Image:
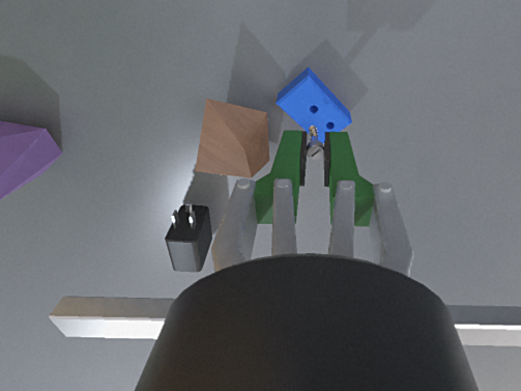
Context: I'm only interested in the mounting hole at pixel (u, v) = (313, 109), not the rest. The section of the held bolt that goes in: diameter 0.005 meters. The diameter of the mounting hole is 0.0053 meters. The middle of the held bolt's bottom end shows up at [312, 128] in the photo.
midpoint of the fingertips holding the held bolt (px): [315, 143]
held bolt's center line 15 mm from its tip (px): [314, 142]
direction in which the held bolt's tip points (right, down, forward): [-0.08, -0.56, 0.82]
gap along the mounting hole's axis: 10.7 mm
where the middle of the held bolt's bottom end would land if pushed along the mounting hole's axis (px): [312, 119]
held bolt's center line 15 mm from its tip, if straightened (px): [312, 143]
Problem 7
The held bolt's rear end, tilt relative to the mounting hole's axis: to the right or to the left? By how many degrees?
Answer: 3° right
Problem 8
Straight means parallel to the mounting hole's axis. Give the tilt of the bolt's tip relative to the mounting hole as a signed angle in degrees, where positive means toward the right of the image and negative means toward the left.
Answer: -3°
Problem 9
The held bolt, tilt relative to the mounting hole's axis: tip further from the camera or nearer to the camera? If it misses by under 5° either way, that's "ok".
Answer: ok
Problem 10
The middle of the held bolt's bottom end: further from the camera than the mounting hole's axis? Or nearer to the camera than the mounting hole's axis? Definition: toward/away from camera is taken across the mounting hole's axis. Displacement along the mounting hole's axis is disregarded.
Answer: further
